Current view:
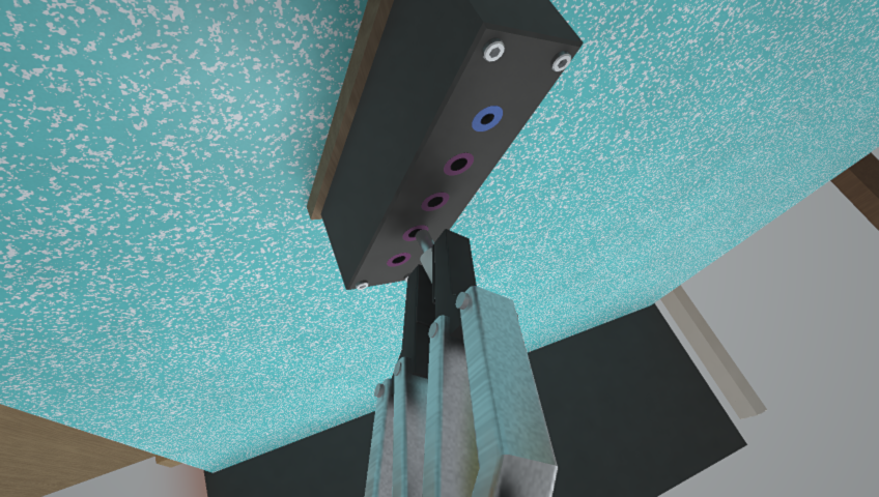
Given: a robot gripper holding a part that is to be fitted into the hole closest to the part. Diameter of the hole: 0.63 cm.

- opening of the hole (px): [415, 233]
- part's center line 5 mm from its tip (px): [426, 242]
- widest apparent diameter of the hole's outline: 16 px
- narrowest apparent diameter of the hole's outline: 7 px
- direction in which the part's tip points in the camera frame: [-0.42, -0.77, 0.48]
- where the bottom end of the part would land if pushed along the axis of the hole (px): [418, 228]
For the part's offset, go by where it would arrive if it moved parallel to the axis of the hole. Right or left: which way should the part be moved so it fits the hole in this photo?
left
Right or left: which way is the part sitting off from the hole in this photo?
right
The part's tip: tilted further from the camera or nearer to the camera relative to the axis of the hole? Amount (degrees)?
further, 4 degrees
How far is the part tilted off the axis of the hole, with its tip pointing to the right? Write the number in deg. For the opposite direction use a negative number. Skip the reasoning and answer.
-4
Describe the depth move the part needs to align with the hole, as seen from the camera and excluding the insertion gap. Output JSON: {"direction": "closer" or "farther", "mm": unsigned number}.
{"direction": "farther", "mm": 2}
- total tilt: 5 degrees
